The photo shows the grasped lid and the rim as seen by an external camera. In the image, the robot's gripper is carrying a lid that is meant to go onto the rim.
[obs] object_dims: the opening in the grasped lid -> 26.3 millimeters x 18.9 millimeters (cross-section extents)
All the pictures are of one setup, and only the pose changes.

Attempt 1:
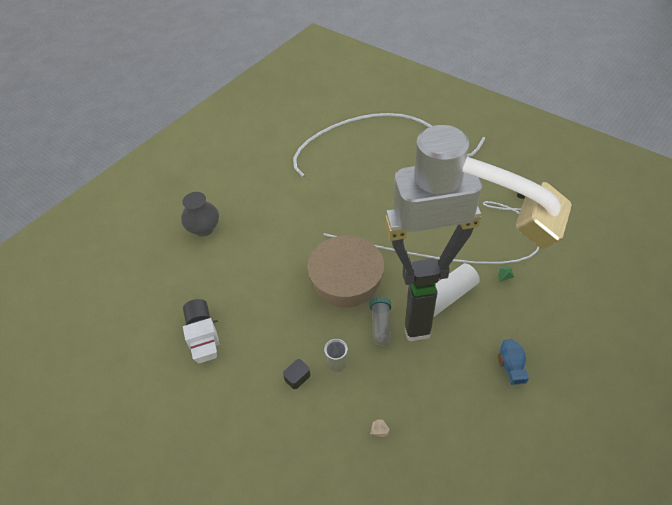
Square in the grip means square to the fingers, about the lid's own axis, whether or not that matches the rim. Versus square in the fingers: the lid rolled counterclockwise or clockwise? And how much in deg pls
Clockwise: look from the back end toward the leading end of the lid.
0.0°

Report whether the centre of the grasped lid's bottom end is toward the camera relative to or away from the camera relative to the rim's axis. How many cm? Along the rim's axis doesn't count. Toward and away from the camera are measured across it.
0.00 cm

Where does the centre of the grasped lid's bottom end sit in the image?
[424, 276]

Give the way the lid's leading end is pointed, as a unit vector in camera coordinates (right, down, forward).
[0.05, 0.62, 0.78]

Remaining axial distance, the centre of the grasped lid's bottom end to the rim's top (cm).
1.08 cm

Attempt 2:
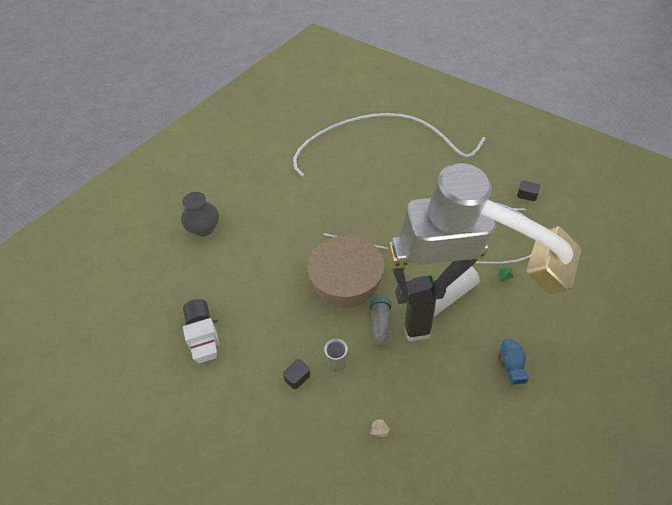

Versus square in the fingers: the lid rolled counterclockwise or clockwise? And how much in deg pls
clockwise, 2.0°

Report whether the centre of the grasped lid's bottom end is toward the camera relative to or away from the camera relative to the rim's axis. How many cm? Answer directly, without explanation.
toward, 2.40 cm

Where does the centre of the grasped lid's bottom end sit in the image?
[420, 296]

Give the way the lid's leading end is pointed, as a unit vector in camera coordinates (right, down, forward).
[0.28, 0.76, 0.59]

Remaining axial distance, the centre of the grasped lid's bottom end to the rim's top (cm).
0.53 cm

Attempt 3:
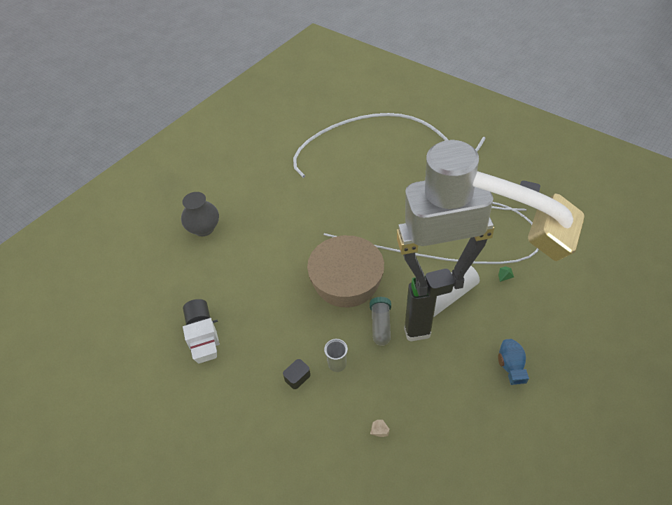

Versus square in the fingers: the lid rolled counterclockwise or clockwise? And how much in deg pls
counterclockwise, 8.0°

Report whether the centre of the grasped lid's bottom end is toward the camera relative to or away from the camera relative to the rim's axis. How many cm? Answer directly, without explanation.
toward, 0.50 cm

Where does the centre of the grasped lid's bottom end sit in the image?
[437, 287]

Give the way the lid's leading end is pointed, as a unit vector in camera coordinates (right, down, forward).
[-0.02, 0.63, 0.78]

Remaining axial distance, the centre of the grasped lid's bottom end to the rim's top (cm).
0.12 cm

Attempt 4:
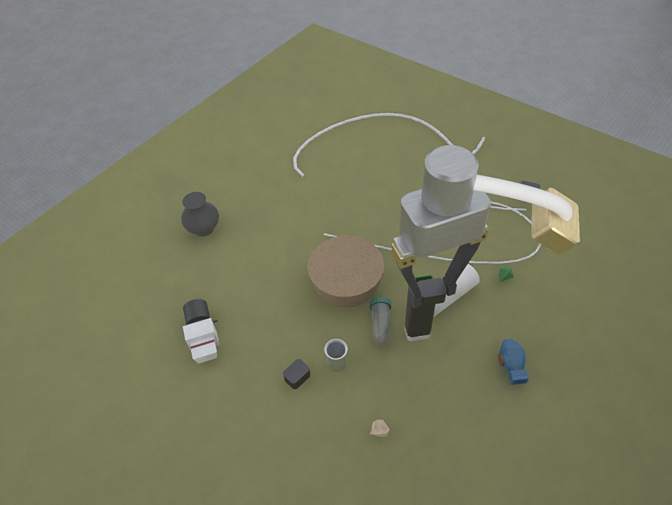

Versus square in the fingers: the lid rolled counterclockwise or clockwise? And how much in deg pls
clockwise, 11.5°

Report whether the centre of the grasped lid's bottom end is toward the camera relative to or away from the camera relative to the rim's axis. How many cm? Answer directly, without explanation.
toward, 2.46 cm

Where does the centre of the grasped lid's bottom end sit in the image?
[430, 296]

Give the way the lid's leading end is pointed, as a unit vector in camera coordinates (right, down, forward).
[0.05, 0.62, 0.78]

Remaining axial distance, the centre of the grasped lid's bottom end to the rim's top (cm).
0.89 cm

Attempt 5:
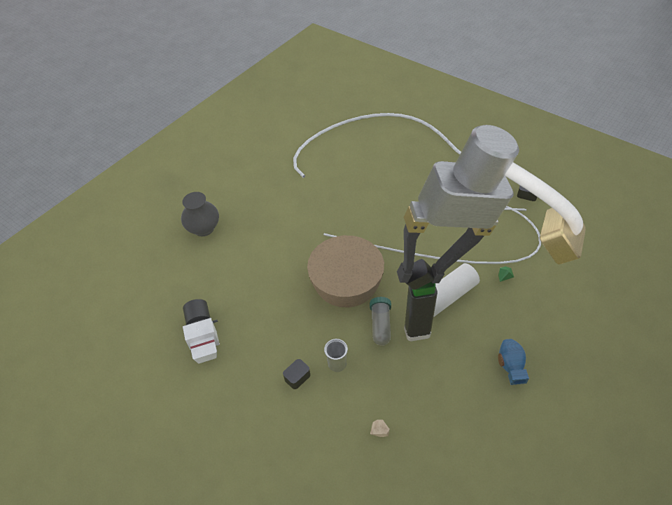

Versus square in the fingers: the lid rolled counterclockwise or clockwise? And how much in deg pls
clockwise, 0.1°

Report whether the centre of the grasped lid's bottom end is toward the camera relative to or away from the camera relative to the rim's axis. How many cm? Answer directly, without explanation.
toward, 0.15 cm

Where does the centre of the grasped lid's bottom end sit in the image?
[421, 277]

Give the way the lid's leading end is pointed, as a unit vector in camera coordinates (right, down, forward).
[0.56, 0.45, 0.70]

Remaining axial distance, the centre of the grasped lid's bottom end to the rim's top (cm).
1.05 cm

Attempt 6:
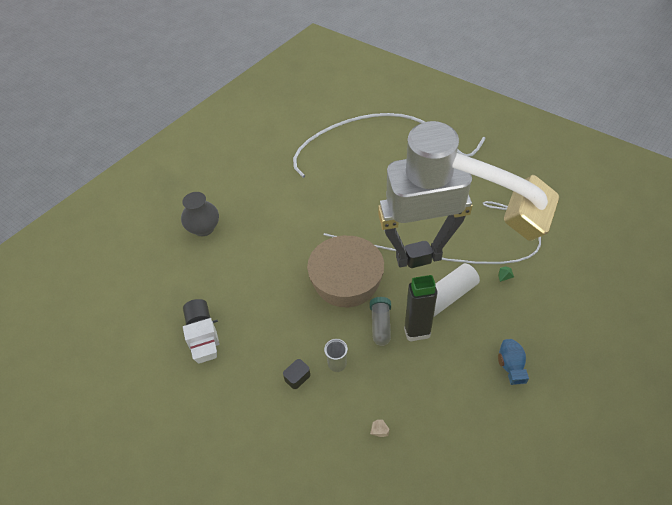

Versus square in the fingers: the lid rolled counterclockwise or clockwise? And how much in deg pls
counterclockwise, 8.4°

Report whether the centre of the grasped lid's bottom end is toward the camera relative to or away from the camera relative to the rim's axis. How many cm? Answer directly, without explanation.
away, 2.75 cm

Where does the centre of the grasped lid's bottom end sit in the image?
[417, 259]

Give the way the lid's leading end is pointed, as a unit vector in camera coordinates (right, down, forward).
[0.04, 0.71, 0.71]

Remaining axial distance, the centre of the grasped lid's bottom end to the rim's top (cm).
0.61 cm

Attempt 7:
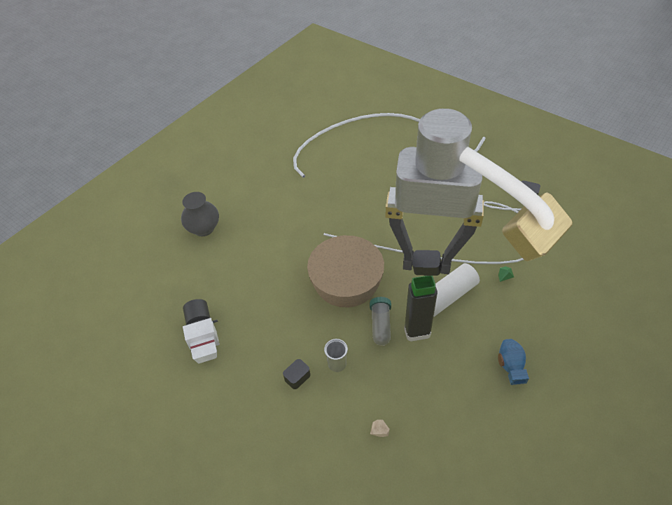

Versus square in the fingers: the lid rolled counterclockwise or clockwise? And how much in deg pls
counterclockwise, 0.5°

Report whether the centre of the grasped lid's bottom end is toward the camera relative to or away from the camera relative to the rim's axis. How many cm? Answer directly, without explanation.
away, 0.21 cm

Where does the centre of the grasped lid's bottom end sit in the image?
[427, 267]

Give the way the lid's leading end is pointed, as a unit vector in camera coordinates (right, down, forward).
[0.22, 0.54, 0.81]

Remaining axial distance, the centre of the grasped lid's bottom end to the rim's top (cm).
2.75 cm

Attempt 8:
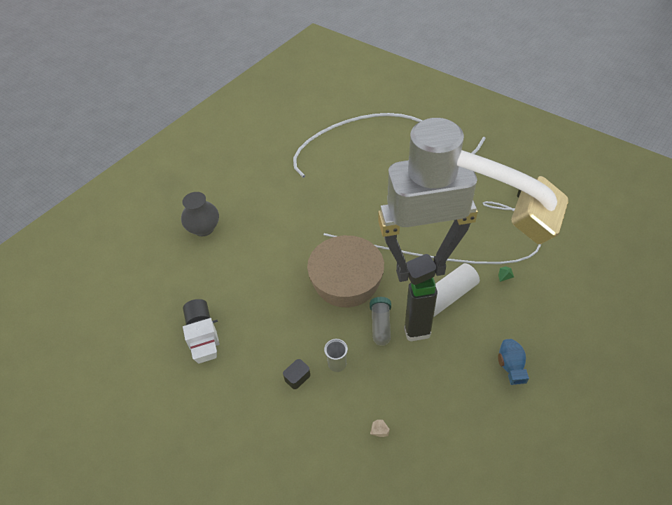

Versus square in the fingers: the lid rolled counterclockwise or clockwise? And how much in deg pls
counterclockwise, 13.3°

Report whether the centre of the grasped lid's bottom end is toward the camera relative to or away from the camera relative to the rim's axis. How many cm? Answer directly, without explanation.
toward, 0.26 cm

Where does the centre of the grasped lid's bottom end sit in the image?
[420, 272]

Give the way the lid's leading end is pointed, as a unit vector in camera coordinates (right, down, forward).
[0.11, 0.47, 0.87]

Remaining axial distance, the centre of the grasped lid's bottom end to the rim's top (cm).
2.10 cm
